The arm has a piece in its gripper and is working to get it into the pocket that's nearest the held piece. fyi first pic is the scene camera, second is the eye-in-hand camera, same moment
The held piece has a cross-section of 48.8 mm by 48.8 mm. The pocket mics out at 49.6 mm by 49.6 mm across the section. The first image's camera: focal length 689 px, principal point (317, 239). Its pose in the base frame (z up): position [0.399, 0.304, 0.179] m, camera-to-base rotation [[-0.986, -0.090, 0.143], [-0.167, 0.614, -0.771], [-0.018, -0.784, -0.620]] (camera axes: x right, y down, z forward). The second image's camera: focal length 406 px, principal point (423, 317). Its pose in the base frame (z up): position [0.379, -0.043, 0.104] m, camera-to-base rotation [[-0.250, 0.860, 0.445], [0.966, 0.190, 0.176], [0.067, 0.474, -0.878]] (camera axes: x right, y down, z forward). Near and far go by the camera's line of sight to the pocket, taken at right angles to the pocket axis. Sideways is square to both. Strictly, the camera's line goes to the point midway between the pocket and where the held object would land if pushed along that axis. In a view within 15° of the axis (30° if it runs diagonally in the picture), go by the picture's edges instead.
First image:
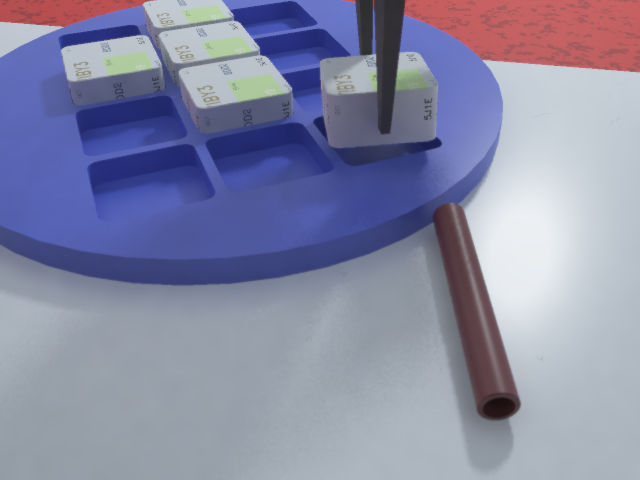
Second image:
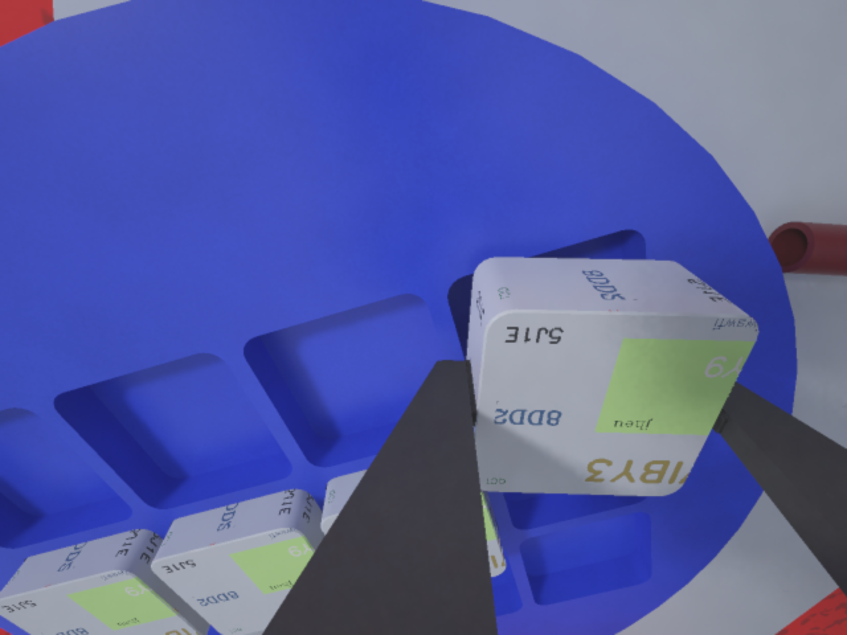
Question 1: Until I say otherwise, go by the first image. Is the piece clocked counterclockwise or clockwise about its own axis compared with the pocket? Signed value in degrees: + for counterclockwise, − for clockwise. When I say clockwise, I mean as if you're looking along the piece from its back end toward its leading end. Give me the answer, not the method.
-16.7

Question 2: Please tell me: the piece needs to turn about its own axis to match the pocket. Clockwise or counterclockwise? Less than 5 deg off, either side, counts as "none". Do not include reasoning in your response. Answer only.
counterclockwise

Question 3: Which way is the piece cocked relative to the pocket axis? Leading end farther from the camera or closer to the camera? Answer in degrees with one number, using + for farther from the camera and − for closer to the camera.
-4.9

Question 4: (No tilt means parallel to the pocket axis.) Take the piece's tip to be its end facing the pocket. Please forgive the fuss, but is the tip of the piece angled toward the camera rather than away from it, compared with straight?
Yes

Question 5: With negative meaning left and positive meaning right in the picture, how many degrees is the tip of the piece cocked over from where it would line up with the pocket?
2.5°
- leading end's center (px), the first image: (376, 123)
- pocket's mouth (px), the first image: (375, 131)
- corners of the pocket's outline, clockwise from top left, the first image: (309, 118), (399, 100), (446, 146), (348, 168)
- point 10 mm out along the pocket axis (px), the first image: (376, 113)
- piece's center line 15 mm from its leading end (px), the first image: (376, 93)
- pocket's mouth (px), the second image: (554, 337)
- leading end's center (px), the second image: (562, 347)
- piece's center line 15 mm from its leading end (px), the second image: (580, 384)
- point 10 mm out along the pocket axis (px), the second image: (568, 358)
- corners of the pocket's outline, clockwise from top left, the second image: (442, 282), (645, 223), (648, 383), (483, 426)
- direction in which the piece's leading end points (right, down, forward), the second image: [0.02, -0.50, 0.87]
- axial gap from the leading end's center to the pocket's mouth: 4.8 mm
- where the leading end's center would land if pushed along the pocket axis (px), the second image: (555, 337)
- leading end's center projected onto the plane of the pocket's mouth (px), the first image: (376, 132)
